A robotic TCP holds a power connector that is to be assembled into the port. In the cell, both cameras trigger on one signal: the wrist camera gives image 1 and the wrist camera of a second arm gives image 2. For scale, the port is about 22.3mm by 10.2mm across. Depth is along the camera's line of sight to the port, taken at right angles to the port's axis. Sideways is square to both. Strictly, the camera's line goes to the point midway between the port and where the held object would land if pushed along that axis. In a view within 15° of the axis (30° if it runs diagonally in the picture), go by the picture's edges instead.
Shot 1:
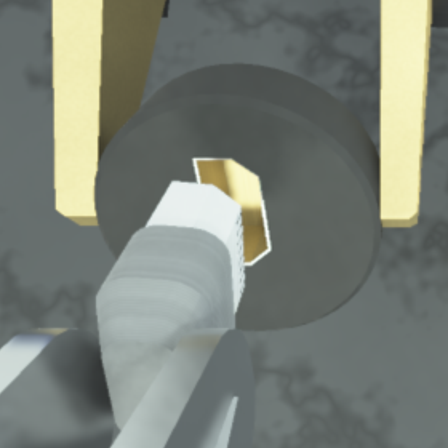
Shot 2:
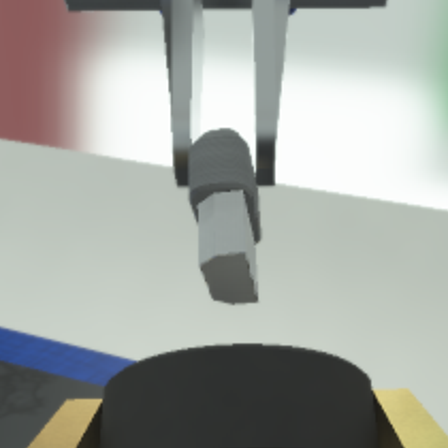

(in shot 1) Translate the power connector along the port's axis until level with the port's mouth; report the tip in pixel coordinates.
(240,186)
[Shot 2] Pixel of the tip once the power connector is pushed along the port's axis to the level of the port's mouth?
(230,374)
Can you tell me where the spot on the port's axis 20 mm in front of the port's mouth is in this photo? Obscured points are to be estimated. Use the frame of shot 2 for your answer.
(238,290)
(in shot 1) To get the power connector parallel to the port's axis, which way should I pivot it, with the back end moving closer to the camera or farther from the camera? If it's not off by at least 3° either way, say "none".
none
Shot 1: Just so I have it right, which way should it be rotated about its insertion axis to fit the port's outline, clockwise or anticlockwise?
Anticlockwise
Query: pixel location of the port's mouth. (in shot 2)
(241,383)
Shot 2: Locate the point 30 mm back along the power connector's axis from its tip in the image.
(224,162)
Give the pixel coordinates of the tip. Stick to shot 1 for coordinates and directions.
(211,243)
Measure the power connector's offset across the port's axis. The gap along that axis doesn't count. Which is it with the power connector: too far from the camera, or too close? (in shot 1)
Too close to the camera, 6 mm.
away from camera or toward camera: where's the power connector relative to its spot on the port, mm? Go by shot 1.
toward camera, 6 mm
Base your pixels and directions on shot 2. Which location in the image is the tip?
(229,281)
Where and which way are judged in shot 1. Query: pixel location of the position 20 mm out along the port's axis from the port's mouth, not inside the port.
(206,276)
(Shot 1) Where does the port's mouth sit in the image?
(235,214)
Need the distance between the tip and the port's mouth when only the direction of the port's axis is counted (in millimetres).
19 mm
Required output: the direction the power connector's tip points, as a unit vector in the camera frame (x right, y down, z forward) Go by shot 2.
[0.05, 0.88, -0.47]
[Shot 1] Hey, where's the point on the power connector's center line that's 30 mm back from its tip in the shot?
(152,378)
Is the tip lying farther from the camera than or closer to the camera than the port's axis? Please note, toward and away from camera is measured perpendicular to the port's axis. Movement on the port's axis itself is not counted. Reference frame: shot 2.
closer
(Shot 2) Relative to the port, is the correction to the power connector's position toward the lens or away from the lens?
Away from the lens
